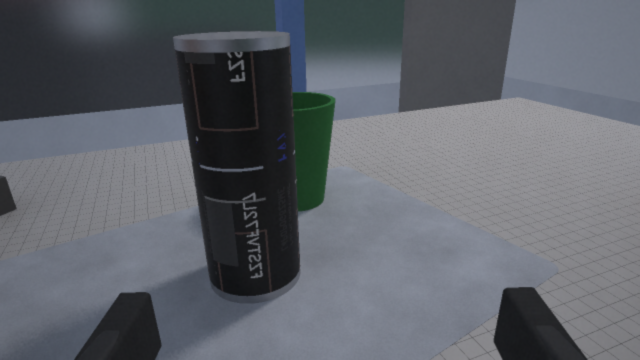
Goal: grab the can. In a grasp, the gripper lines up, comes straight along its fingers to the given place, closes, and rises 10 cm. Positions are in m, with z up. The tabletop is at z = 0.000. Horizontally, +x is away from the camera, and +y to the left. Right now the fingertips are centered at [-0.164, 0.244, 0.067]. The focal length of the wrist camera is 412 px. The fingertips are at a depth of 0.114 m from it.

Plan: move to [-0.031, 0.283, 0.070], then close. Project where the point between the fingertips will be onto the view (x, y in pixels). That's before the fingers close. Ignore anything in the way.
[254, 151]

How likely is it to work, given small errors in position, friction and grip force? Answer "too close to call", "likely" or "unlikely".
likely

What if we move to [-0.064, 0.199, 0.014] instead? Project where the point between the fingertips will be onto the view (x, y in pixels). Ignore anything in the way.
[405, 264]

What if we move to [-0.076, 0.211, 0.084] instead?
[393, 152]

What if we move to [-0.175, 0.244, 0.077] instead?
[326, 315]
